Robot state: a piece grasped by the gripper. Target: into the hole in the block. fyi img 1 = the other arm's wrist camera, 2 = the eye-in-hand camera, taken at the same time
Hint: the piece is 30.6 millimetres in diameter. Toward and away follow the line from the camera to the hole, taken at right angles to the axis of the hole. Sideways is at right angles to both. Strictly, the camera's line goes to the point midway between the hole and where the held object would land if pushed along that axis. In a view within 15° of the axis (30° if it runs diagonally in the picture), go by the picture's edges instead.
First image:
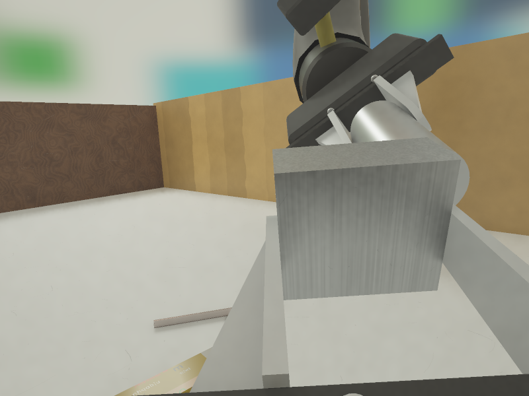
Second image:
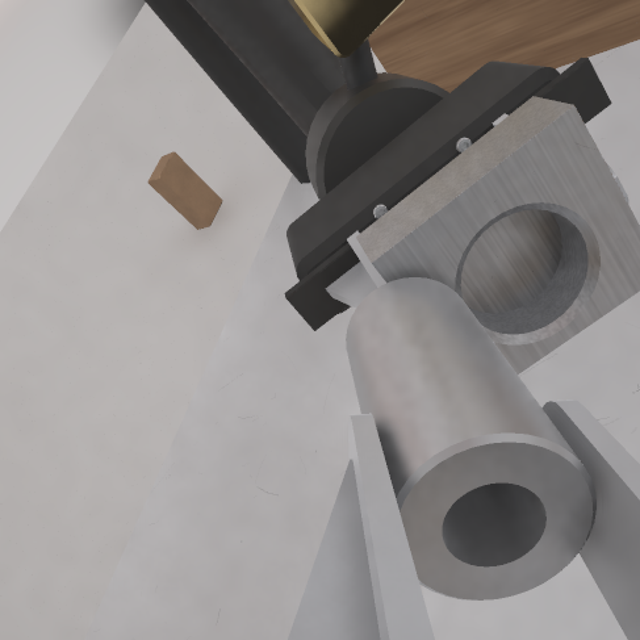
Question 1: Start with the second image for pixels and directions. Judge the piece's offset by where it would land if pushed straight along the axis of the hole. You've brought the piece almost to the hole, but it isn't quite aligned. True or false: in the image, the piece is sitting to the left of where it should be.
True
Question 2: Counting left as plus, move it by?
-28.0 mm
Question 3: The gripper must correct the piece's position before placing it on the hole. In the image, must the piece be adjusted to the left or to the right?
To the right
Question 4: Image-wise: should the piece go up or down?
Up
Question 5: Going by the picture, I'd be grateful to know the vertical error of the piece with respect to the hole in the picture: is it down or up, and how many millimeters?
Down, 13.6 mm
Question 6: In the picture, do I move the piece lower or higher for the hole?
Move it higher in the picture.
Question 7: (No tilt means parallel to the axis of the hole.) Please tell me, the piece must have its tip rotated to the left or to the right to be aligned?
To the left.
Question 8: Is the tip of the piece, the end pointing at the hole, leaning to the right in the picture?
Yes
